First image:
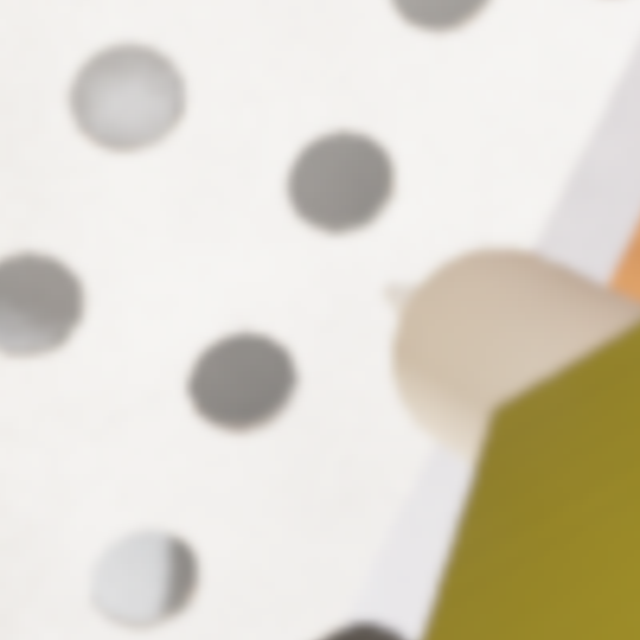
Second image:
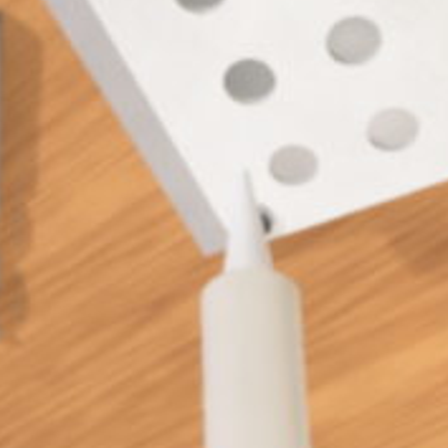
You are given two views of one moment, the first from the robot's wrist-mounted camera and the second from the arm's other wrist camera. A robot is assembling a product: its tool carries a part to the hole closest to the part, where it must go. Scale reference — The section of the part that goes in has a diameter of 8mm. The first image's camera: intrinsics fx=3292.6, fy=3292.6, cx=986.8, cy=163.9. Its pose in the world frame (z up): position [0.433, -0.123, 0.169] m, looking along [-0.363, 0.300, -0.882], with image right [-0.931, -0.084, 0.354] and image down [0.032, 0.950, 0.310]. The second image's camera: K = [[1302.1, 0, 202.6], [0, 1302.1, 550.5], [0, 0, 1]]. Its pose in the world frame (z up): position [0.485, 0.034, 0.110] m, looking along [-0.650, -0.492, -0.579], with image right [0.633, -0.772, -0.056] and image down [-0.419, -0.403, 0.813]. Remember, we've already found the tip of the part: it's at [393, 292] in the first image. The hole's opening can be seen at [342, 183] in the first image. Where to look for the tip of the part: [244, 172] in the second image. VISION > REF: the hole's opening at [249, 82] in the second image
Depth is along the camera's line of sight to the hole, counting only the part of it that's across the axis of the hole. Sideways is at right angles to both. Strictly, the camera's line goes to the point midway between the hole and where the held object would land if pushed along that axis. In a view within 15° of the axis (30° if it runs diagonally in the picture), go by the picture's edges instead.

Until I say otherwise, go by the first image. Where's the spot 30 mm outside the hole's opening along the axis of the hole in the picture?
[422, 323]

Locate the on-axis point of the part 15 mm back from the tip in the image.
[459, 330]

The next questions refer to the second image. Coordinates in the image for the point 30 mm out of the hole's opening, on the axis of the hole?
[242, 209]

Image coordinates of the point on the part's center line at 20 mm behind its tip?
[249, 284]

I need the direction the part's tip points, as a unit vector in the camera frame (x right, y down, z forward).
[-0.03, -0.91, 0.42]

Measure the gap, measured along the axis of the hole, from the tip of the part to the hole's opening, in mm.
22.7

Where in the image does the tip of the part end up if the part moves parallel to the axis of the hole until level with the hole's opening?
[249, 78]

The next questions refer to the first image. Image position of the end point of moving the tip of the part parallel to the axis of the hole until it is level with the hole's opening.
[334, 189]

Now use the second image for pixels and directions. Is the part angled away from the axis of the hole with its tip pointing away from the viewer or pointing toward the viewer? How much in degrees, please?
10.5° toward

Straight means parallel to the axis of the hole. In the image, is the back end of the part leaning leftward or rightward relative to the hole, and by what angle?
Rightward, 4.8°

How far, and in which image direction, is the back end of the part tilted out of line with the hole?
4.8° to the right
